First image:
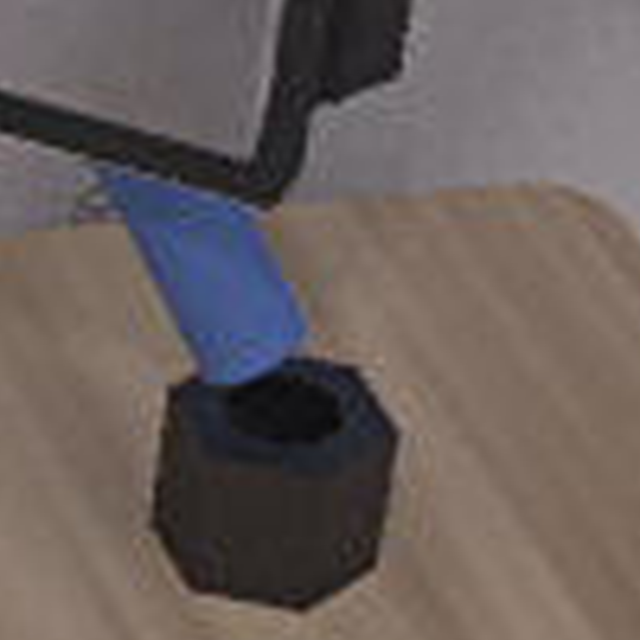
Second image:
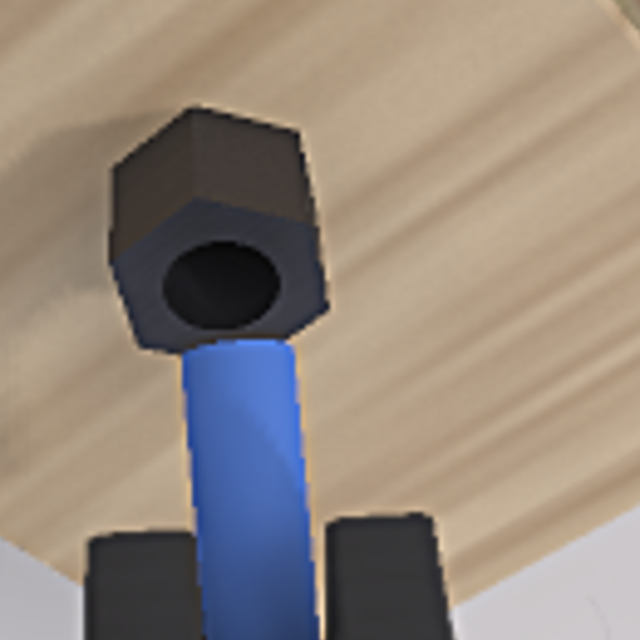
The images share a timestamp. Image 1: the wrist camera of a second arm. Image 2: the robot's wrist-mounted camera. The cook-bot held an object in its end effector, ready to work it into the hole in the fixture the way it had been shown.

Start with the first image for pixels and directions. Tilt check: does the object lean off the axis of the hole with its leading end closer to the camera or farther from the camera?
closer

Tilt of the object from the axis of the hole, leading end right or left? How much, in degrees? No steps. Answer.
34° right

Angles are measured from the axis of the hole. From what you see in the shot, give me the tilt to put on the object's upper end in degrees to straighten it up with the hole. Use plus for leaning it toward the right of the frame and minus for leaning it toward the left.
34°
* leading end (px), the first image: (254, 352)
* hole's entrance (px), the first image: (283, 410)
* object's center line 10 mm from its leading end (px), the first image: (191, 228)
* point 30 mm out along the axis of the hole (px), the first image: (344, 27)
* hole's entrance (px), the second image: (221, 287)
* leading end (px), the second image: (237, 354)
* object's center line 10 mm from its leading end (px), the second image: (249, 492)
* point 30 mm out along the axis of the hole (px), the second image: (242, 617)
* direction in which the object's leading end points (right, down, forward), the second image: [-0.09, -0.99, 0.04]
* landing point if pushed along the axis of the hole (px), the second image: (234, 312)
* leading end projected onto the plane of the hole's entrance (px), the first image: (246, 406)

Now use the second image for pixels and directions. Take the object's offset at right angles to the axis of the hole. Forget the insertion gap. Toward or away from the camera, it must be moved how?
Toward the camera

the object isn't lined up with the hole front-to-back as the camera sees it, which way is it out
back, away from the camera
